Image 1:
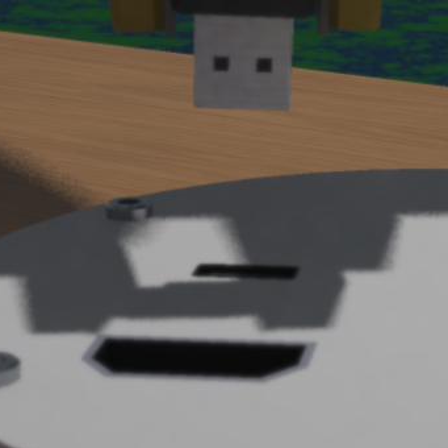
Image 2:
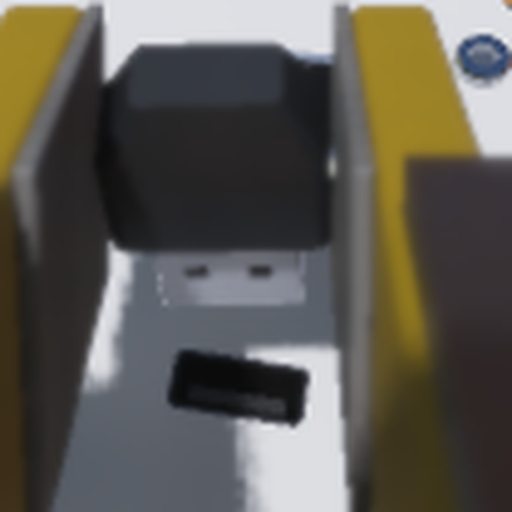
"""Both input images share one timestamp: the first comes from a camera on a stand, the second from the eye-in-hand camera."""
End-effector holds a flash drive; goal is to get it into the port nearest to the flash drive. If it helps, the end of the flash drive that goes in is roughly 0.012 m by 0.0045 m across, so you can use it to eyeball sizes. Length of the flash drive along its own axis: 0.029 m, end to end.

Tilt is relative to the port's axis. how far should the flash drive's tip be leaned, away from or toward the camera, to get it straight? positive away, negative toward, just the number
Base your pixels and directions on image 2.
+3°

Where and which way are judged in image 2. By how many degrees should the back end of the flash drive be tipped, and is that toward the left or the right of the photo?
2°, toward the right.

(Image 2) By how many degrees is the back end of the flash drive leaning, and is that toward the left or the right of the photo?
2°, toward the left.

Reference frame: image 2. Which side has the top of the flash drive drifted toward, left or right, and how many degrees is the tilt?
Left, 2°

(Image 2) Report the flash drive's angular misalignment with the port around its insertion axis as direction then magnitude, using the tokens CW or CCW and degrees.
CCW 9

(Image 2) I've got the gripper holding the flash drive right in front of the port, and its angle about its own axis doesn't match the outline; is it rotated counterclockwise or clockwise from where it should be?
It's rotated 9° counterclockwise from where it should be.
